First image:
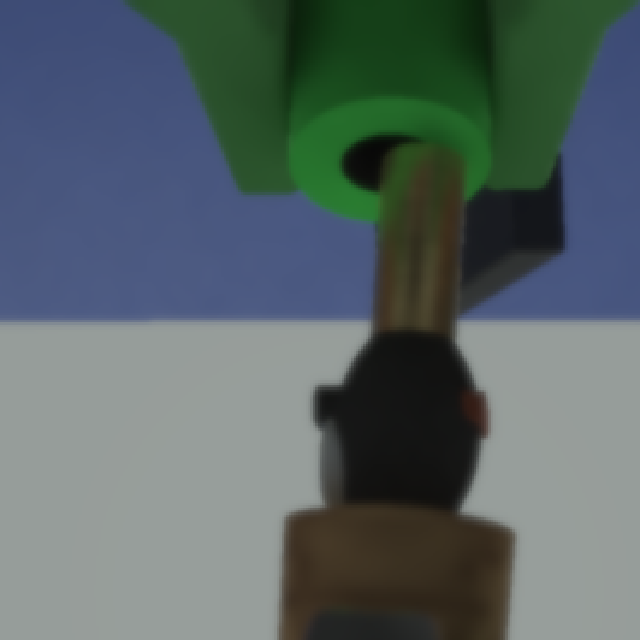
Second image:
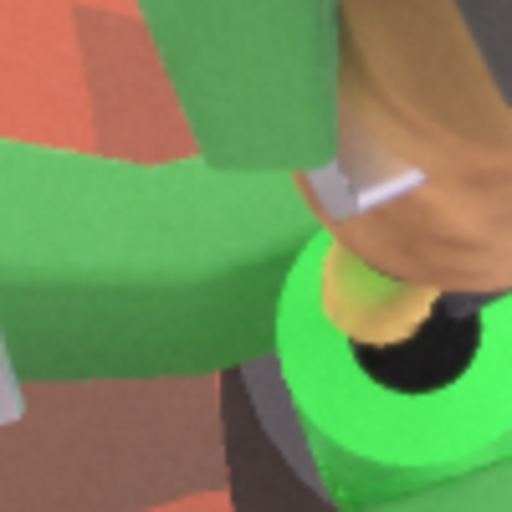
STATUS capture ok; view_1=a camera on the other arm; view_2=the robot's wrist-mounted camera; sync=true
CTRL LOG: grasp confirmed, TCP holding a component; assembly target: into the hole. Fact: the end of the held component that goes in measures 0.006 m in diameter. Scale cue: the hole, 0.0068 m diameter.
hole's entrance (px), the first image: [389, 164]
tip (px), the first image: [425, 161]
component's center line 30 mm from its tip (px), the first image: [395, 584]
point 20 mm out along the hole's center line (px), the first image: [389, 419]
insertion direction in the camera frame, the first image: [0.01, -0.95, 0.32]
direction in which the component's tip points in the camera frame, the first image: [0.07, -0.99, 0.14]
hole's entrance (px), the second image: [415, 328]
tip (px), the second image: [375, 289]
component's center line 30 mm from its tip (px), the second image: [473, 81]
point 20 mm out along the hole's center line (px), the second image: [394, 204]
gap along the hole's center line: 0.7 mm
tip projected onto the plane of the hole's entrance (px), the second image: [376, 293]
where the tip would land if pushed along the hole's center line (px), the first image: [425, 153]

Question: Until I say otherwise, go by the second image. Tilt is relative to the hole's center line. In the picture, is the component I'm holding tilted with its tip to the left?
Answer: Yes

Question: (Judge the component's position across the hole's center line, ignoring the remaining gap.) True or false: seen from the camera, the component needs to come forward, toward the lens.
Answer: True

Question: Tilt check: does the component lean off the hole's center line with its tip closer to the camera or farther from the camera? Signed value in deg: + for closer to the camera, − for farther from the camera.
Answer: -2

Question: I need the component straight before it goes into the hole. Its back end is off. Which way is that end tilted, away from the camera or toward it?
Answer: Toward the camera.

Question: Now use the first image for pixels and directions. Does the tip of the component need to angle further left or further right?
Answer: Further left

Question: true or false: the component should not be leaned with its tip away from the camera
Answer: false
